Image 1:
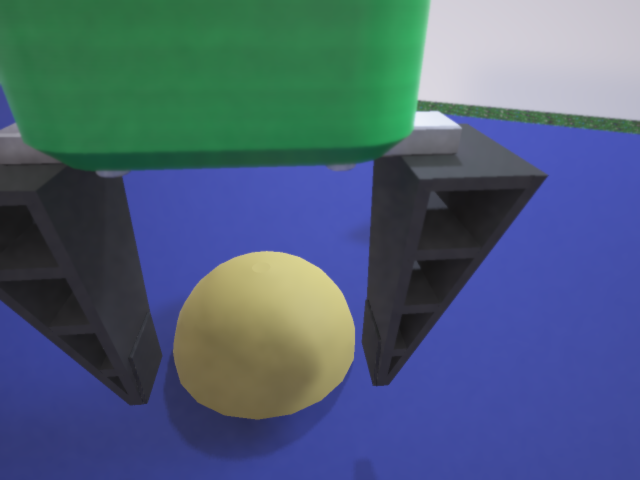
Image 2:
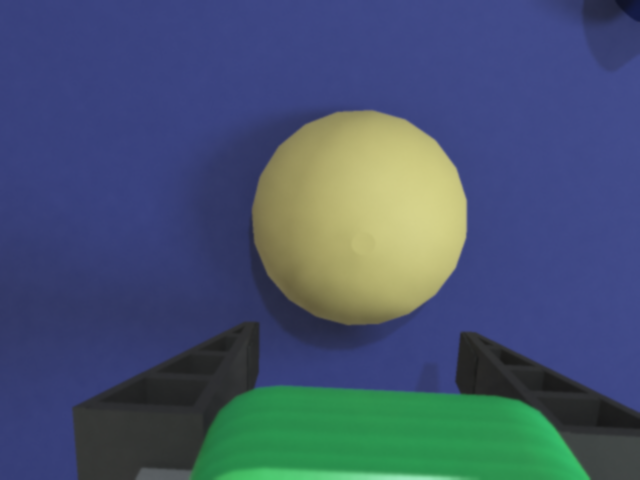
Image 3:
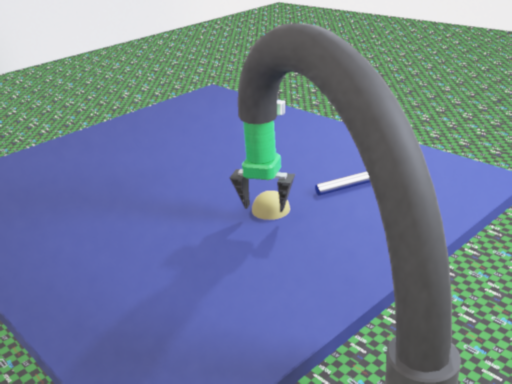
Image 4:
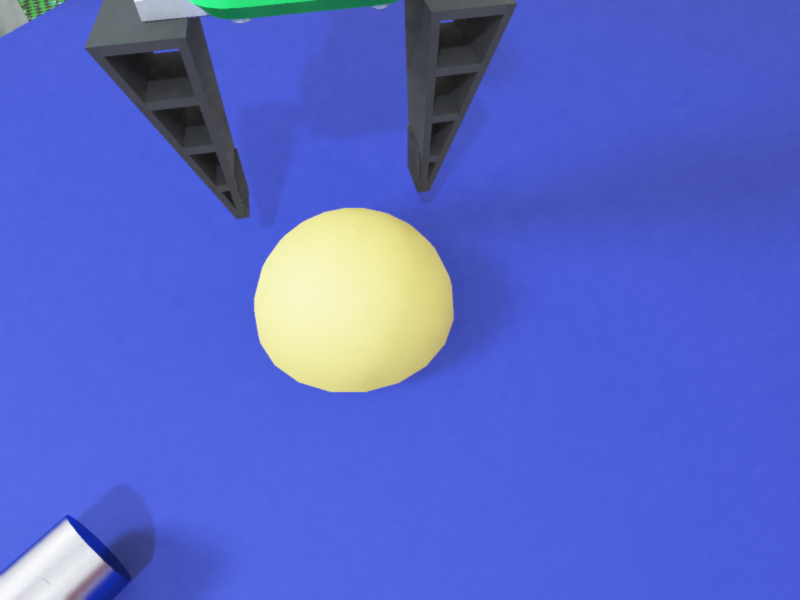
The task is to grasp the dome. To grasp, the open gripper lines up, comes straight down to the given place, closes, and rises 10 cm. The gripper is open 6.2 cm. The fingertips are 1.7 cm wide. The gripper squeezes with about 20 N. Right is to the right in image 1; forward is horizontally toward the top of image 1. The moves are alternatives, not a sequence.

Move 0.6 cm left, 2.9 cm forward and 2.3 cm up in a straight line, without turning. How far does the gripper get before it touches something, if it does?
All the way

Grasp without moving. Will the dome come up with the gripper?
No.

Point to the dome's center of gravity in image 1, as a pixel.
[265, 314]
